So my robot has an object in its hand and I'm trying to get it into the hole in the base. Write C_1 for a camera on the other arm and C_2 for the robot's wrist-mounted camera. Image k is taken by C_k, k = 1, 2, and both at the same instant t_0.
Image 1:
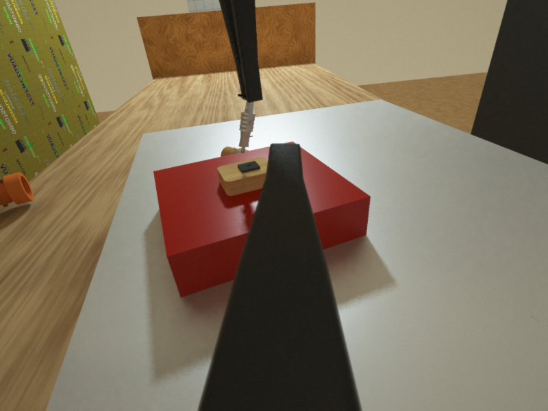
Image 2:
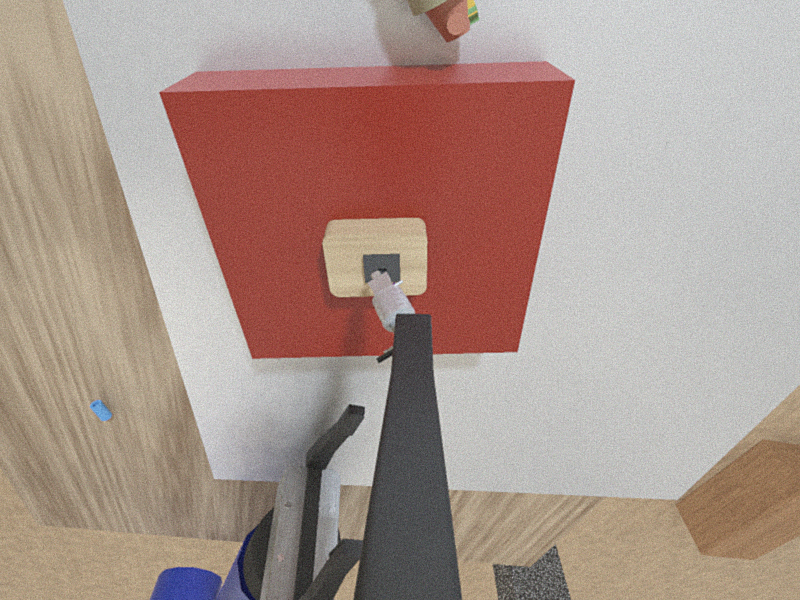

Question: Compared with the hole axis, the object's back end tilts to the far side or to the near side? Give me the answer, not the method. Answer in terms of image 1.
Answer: Far side
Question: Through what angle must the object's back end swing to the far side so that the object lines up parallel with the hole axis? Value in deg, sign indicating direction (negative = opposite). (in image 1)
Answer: -8
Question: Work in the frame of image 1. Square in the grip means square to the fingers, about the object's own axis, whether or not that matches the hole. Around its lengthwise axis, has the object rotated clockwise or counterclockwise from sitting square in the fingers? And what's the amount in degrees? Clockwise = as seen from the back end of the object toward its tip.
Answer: Can't tell exactly from this view: probably between 19° counterclockwise and 50° counterclockwise. I'd look again from closer, or from another side.
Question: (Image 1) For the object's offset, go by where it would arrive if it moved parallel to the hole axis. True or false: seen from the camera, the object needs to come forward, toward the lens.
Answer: True
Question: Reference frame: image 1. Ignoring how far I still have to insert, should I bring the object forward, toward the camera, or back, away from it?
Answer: I should bring it forward.
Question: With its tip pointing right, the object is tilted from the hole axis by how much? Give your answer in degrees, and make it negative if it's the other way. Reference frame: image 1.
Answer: -16
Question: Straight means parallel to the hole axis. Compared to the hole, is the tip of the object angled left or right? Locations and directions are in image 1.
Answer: Left.
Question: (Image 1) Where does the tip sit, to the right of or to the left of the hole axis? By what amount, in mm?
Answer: 3.4 mm left
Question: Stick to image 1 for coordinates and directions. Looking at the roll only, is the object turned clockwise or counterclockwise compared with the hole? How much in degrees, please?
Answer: Hard to tell from this view: somewhere between 10° counterclockwise and 42° counterclockwise. I'd look again from closer, or from another side.
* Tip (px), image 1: (242, 152)
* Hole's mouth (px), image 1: (248, 165)
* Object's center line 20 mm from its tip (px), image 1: (246, 127)
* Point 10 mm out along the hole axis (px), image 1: (247, 154)
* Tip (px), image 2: (375, 273)
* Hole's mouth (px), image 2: (382, 270)
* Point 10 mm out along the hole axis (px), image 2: (381, 284)
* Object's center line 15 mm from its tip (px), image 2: (385, 293)
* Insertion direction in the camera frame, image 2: [-0.01, -0.62, 0.78]
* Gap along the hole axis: 9.6 mm
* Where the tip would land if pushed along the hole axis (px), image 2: (376, 260)
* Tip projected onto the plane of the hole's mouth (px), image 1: (244, 163)
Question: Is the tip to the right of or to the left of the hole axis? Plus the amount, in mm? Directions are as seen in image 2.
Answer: 2.7 mm left
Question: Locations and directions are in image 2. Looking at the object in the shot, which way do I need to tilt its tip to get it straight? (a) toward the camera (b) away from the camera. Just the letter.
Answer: a
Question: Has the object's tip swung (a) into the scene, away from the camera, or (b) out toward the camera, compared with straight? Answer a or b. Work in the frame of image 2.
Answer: a
